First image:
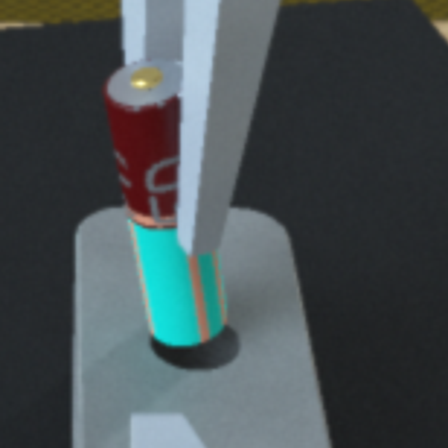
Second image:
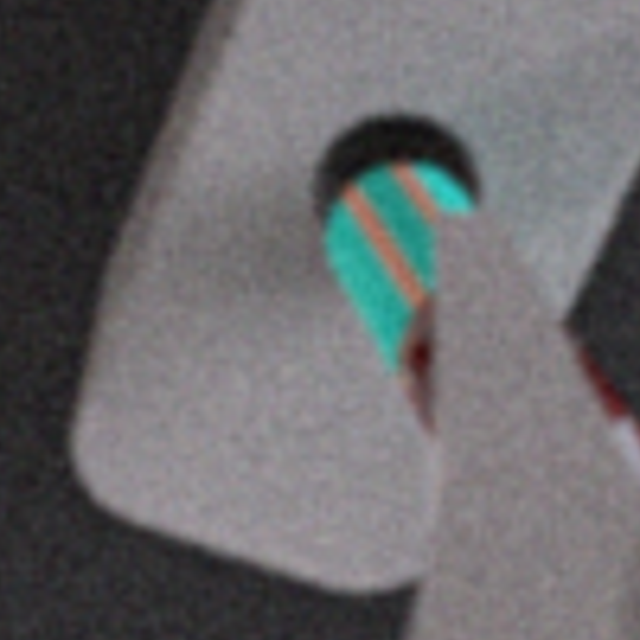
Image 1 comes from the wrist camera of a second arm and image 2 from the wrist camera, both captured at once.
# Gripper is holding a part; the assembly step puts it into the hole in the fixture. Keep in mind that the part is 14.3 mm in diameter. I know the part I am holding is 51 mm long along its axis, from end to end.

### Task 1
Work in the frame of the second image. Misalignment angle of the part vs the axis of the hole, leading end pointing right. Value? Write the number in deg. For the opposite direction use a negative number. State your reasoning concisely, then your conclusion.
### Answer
Leading end at [397, 232]
10 mm back along its center line: [426, 274]
If it were straight, that would be at [402, 274]
The difference has a component of 22.9 px right
At about 10.82 px/mm, that's 22.9 / 10.82 = 2.1 mm
Its rear end leans asin(2.1 / 10) = 12° that way, so its leading end points left
So: -12
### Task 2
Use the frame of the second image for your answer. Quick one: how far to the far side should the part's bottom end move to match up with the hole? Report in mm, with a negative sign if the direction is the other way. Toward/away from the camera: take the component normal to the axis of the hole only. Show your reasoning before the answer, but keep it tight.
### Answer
The second image: leading end at [397, 232], hole at [396, 191]
The first image: leading end at [188, 320], hole at [195, 342]
Let g be the gap along the axis, d the offset away from the second image's camera, and s the offset to the right in the second image
s ≈ -0.3 mm
In the second image it looks 4.0 mm out along the axis: 0.37 g + 0.93 d = 4.0
In the first image it looks 3.8 mm out along the axis: 0.8 g + 0.49 d - 0.35 s = 3.8
Solving: g = 2.6 mm, d = 3.3 mm
So: -3.3
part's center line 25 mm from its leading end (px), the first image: [169, 209]
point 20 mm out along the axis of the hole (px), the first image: [204, 249]
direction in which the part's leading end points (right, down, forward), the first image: [0.20, 0.69, 0.69]
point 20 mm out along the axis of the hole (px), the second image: [406, 275]
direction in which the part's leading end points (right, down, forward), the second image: [-0.22, -0.34, 0.91]
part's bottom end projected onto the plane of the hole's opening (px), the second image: [396, 221]
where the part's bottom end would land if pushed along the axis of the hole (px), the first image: [187, 332]
